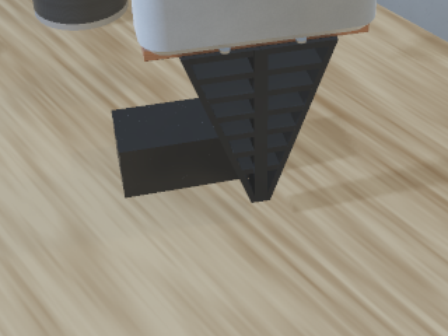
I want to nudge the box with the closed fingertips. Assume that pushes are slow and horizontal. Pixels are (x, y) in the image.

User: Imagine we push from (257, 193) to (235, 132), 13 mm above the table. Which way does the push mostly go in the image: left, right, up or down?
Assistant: up

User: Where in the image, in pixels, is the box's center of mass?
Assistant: (187, 142)

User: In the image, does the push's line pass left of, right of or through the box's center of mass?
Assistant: Right of it

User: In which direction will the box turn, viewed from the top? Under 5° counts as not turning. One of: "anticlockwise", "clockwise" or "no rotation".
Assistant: anticlockwise
